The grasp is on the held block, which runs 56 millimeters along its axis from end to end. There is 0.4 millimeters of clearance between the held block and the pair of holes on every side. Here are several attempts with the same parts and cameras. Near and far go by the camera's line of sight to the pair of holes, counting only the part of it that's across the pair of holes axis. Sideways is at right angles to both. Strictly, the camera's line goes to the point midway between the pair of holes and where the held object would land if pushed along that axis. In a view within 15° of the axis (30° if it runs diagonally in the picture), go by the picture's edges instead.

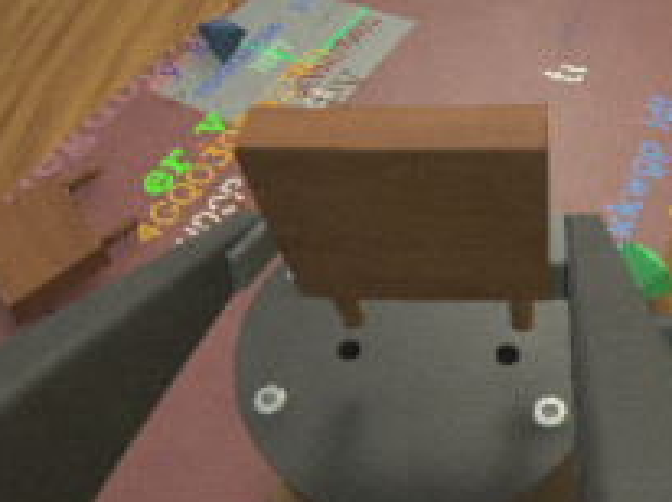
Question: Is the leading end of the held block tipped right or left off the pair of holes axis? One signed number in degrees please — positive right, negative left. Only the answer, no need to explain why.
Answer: 1

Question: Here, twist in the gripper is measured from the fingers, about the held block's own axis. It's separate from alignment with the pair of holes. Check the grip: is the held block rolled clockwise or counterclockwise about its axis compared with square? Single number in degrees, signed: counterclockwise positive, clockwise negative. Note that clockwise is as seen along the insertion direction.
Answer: 0

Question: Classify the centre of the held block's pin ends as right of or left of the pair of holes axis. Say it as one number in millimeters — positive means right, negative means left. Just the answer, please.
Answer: 3.5

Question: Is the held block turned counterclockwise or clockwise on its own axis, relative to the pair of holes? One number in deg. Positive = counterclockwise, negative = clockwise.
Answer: 0

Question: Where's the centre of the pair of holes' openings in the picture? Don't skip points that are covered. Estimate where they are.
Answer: (427, 353)

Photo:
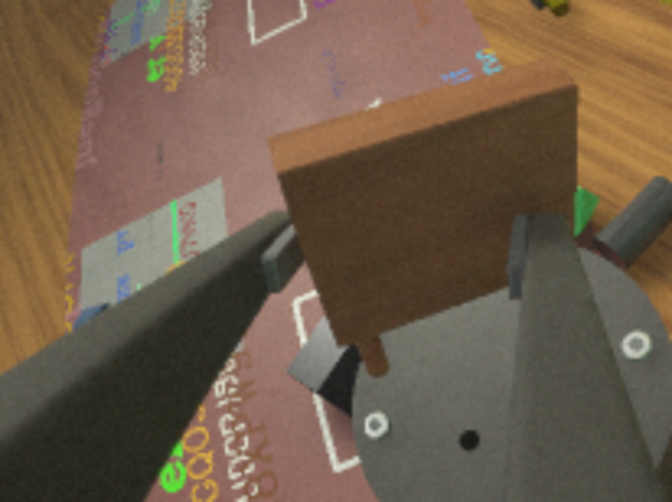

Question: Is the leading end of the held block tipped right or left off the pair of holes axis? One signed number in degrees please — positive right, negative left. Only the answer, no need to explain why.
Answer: -15

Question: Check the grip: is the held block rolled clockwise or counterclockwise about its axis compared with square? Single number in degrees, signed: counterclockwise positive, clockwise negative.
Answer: 27

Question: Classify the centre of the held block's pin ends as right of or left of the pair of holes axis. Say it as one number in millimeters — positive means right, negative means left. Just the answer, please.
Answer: -0.3

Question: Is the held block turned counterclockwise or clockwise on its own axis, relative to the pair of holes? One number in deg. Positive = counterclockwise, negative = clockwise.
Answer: -15

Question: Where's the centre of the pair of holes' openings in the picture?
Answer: (519, 389)

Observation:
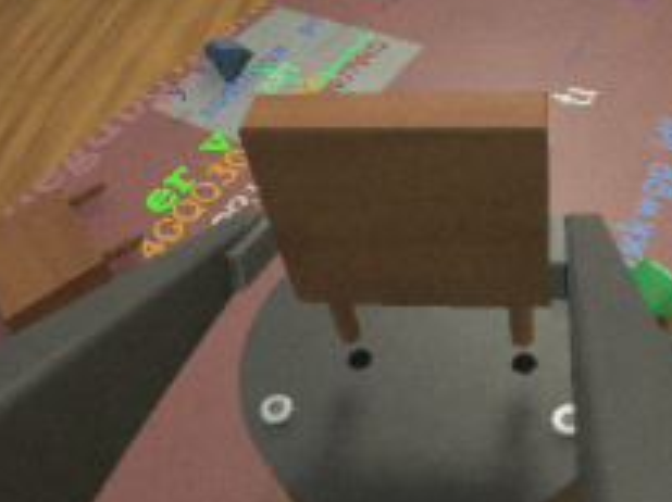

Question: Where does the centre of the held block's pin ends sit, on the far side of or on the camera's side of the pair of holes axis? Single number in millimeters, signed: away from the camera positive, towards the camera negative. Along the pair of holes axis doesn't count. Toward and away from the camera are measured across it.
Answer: 0.0

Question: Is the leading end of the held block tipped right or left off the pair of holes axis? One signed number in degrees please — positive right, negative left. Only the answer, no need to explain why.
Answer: 0

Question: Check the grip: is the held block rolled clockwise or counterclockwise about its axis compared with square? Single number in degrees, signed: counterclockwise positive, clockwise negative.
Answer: 0

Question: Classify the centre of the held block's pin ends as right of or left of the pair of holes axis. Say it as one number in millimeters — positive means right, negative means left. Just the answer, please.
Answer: 0.0

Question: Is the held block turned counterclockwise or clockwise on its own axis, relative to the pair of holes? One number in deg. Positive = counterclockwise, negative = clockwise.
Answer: 0

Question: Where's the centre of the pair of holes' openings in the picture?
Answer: (440, 362)

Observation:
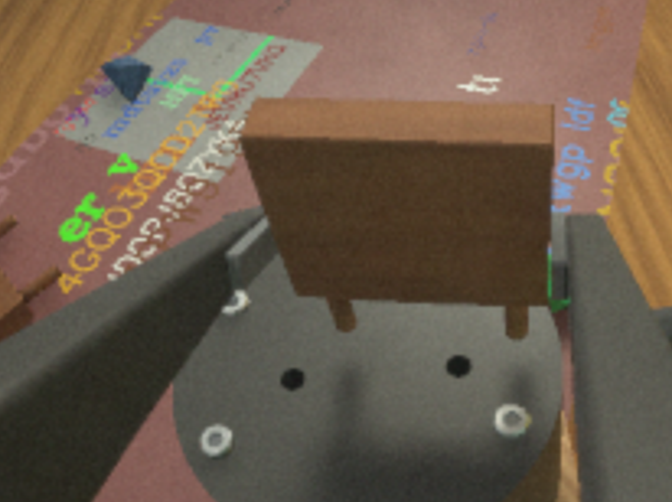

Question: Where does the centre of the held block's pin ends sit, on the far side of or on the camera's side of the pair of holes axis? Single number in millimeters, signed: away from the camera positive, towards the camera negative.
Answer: 3.0

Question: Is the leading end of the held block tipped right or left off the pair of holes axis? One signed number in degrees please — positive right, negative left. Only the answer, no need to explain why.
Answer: 0

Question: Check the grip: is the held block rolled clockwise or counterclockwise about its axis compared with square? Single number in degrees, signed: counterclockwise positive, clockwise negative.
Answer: 0

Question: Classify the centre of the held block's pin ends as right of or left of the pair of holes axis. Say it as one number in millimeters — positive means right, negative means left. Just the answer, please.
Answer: 13.3

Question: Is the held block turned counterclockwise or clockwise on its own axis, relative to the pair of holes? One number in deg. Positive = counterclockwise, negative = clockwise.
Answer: -9

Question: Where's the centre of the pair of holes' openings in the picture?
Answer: (374, 374)

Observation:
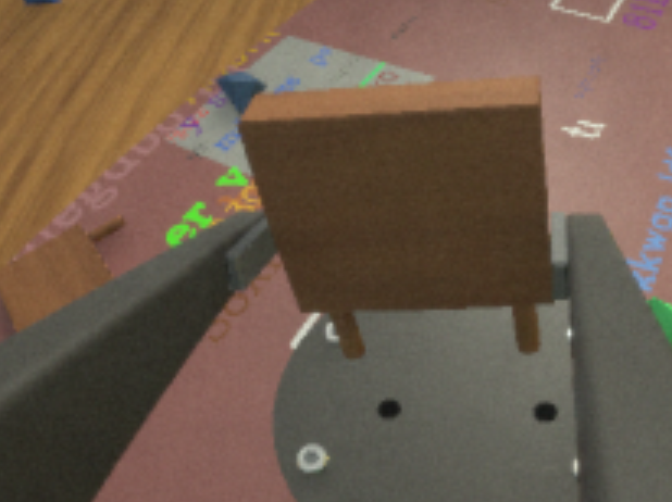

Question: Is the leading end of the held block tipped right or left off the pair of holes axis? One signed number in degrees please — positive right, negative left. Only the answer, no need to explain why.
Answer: 1

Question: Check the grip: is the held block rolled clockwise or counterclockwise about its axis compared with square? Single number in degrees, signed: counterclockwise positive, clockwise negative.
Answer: 2

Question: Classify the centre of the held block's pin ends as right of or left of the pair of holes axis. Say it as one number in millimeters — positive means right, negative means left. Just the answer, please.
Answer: -2.5

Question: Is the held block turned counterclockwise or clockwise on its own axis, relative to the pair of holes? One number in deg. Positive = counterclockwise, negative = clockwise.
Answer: 2

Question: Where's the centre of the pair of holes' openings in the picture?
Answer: (466, 411)

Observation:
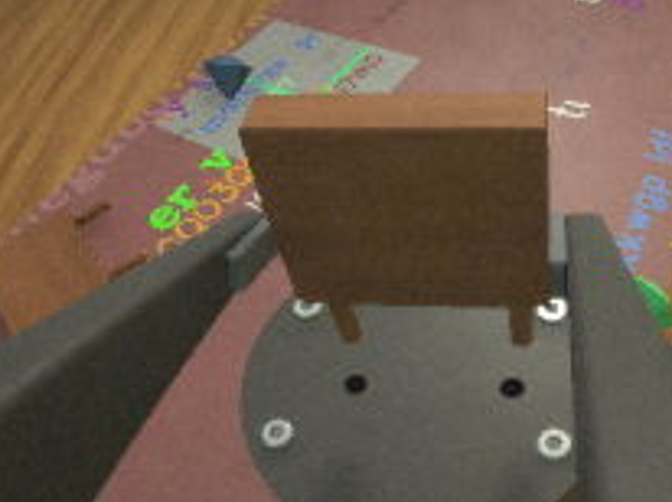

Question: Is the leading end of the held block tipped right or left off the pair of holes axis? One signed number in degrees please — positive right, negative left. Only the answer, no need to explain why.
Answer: -1

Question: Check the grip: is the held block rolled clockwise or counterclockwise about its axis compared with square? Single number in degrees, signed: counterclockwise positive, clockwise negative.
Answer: 0

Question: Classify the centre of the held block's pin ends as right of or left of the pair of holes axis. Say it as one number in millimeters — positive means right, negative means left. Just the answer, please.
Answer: 3.2

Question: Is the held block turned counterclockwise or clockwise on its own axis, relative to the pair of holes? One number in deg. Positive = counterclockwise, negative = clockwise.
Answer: 0

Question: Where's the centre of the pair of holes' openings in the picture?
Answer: (432, 387)

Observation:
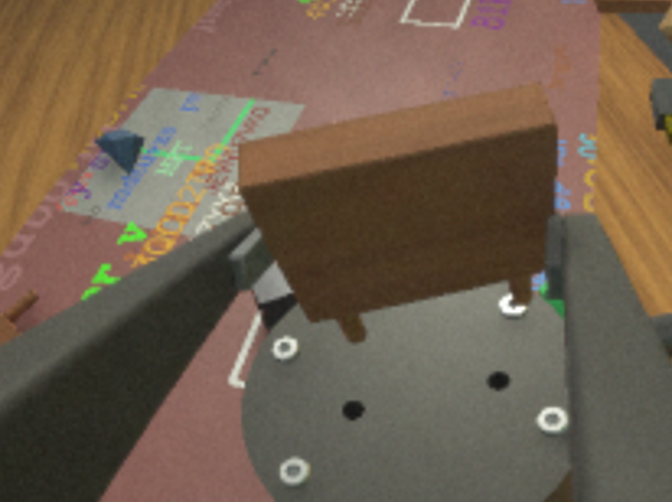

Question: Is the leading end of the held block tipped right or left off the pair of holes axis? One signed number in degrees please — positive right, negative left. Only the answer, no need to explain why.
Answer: 2

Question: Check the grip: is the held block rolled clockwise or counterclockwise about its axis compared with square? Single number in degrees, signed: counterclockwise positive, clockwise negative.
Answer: 16

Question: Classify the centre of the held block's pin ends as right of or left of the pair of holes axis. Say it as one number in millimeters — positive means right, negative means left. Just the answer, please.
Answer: 6.8

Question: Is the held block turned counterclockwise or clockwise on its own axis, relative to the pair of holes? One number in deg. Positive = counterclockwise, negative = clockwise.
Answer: 0

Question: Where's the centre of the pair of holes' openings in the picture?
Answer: (425, 396)

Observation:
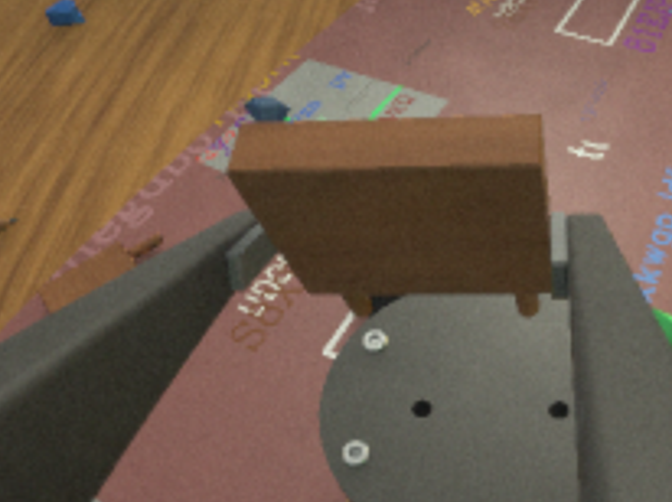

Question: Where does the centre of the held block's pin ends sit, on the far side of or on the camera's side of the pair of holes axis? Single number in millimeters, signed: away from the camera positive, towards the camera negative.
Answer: -1.3

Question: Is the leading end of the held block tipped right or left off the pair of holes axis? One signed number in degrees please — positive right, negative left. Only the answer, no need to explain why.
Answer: 5

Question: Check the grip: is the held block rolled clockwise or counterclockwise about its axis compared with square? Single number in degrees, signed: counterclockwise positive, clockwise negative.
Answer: 0

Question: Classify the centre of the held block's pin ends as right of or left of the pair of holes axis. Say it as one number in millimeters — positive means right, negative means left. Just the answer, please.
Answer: -6.1

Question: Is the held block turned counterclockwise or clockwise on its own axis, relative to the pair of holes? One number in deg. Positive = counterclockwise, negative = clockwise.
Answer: 0

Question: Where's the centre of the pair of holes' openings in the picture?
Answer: (490, 410)
